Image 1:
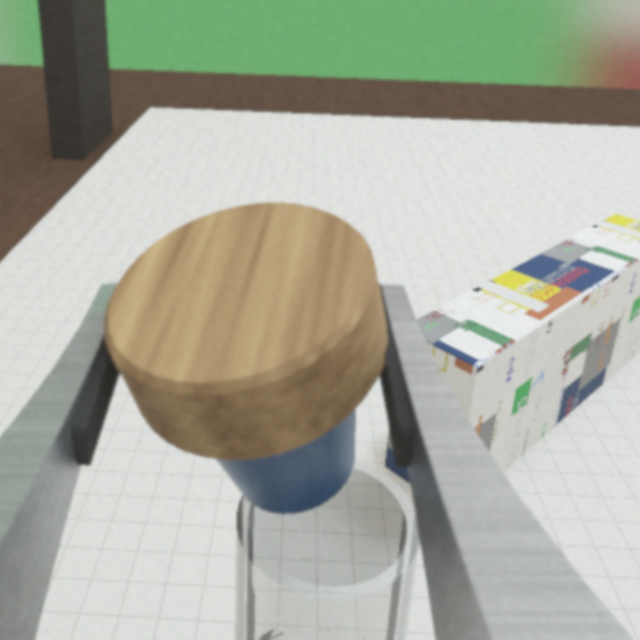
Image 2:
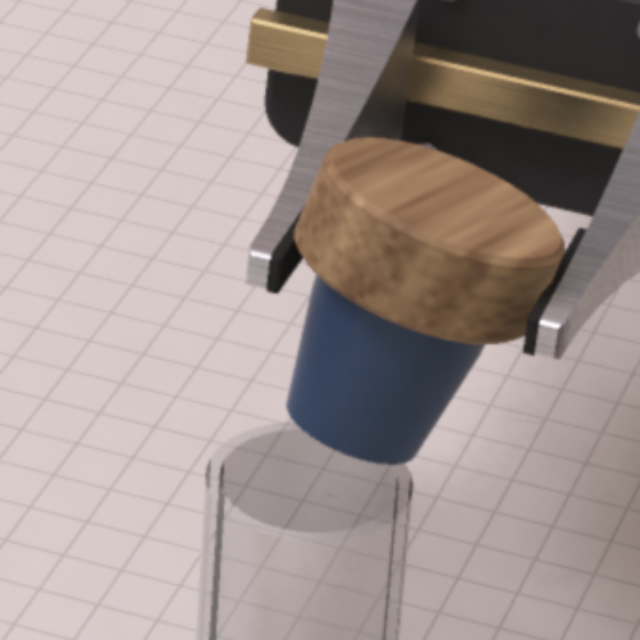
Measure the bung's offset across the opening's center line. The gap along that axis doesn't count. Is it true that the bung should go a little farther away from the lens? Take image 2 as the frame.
Yes
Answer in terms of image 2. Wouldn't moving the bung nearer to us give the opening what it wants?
No
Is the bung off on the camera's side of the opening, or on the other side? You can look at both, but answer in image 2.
the camera's side
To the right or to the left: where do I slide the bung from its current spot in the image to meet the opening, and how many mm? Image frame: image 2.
To the left, 5.7 mm
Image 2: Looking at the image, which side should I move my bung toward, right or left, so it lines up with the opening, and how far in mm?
Left, 5.7 mm
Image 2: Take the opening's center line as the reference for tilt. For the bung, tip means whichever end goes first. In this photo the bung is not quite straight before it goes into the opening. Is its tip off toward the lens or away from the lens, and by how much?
Toward the lens, 10°
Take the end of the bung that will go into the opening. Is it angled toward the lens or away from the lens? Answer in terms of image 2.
Toward the lens
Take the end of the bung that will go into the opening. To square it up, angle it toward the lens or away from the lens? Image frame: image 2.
Away from the lens
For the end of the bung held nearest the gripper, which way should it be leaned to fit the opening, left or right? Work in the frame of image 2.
left
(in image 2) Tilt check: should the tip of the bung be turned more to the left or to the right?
right
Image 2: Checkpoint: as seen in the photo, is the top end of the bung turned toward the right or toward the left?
right
